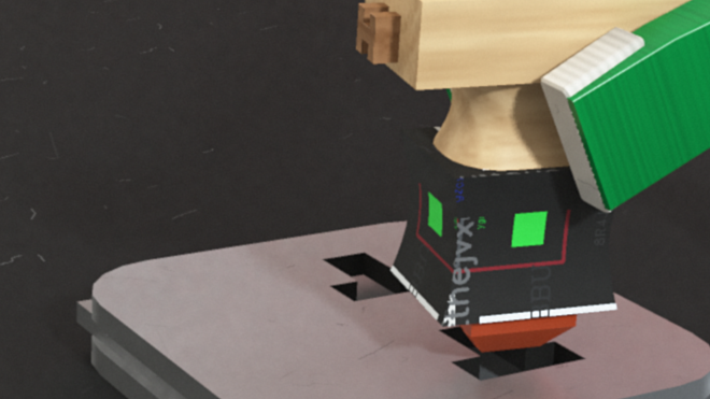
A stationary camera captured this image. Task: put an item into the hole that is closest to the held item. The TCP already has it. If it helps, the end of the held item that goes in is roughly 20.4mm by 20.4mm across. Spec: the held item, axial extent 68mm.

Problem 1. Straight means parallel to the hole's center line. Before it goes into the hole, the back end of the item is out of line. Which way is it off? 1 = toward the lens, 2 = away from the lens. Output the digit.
1

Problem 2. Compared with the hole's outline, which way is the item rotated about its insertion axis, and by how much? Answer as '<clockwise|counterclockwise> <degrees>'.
clockwise 11

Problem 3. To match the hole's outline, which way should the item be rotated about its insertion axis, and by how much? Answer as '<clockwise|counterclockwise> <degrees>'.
counterclockwise 11

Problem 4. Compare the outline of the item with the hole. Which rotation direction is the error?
Clockwise

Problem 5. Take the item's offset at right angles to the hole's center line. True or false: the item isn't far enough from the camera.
True

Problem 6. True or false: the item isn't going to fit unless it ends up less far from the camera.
False
